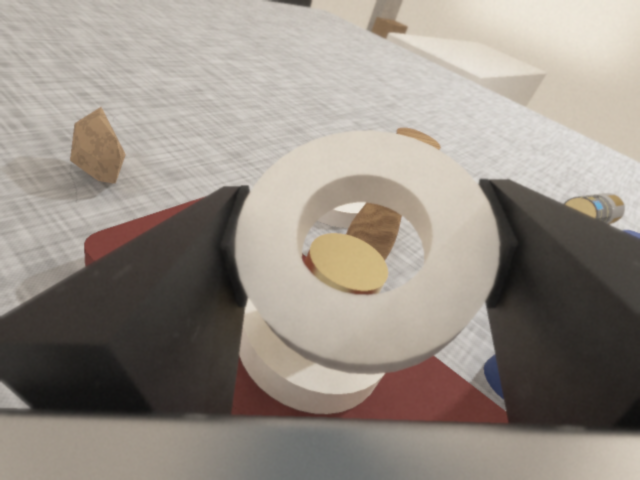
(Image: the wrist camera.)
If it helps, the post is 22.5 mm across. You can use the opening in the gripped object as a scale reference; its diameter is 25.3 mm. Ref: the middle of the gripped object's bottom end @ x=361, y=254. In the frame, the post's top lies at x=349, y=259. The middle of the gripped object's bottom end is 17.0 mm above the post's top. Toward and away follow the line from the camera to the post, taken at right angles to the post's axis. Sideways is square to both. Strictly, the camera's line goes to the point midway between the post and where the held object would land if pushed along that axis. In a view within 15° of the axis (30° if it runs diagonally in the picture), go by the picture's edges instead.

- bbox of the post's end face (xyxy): [309, 233, 387, 290]
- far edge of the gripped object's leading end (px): x=391, y=164
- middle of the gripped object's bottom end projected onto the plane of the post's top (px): x=335, y=307
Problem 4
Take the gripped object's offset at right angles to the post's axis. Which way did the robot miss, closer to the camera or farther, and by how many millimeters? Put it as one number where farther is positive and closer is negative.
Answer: -19.2 mm
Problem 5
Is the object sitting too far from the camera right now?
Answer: No
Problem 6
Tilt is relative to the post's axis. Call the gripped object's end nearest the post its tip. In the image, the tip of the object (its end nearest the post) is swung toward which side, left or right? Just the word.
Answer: right
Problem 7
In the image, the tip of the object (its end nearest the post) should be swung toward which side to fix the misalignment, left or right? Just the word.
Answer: left
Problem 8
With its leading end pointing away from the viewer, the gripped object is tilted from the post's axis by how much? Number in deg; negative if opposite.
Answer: 32
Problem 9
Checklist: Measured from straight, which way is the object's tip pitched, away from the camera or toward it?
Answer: The tip is pitched 32° away from the camera.
